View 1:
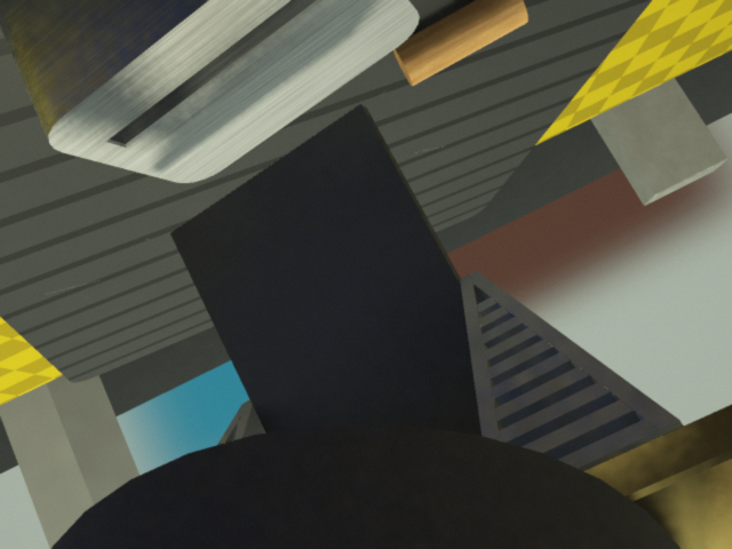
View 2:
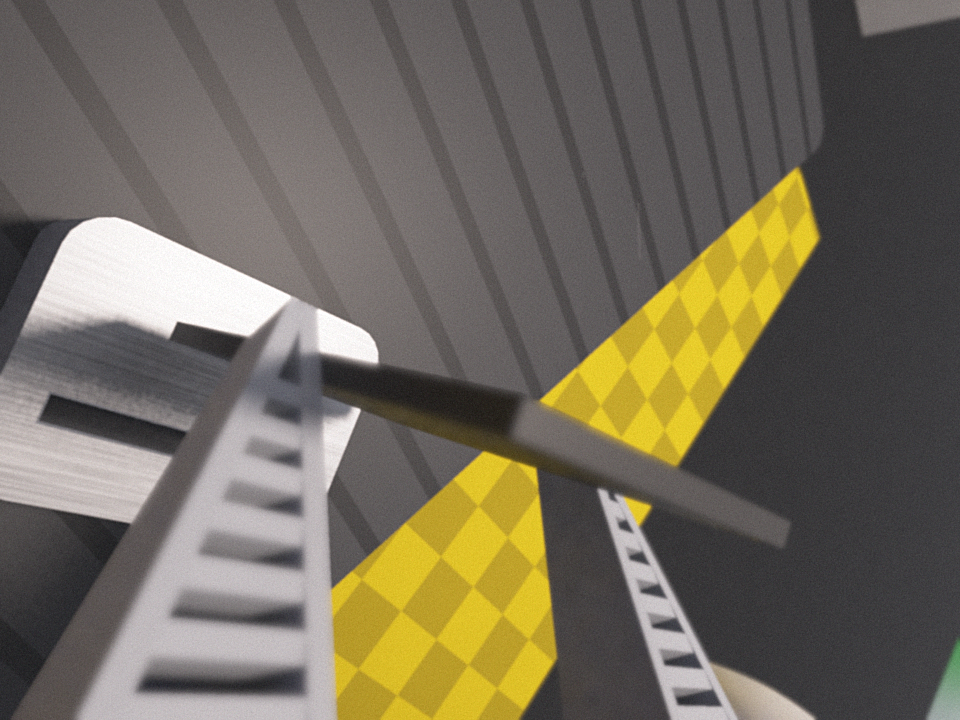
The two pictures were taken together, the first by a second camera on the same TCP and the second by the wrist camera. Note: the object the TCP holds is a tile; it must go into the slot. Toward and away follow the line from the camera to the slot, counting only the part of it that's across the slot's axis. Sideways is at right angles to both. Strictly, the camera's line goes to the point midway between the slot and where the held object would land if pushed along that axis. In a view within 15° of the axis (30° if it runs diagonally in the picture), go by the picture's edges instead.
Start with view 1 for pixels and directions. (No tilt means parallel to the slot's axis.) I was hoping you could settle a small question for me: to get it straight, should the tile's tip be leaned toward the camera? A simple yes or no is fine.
No
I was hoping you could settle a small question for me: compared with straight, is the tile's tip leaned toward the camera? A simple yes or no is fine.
Yes
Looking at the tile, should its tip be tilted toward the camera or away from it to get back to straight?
away
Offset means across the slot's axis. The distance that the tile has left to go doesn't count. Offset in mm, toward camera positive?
-20.2 mm
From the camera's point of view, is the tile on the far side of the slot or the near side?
The far side
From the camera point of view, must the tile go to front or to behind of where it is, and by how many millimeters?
To front, 20.2 mm
